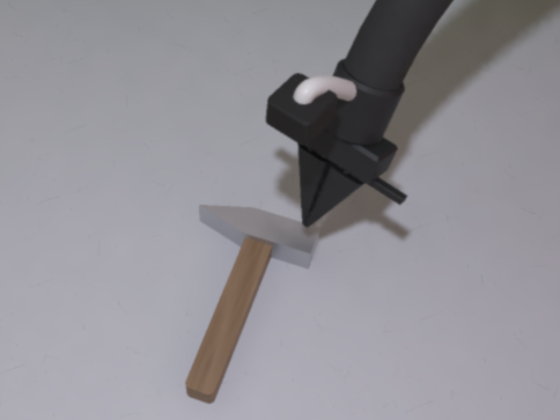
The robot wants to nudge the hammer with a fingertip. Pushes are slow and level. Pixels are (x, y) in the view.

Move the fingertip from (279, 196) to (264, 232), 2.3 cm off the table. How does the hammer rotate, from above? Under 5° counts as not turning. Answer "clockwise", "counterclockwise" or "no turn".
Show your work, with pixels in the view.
In the view, it goes mostly down.
The center of mass is at (264, 240). Projected to the push's height, it's at (264, 235).
The push's line passes through the center of mass.
Pushing down, through the center of mass, slides it with almost no turn.
Answer: no turn
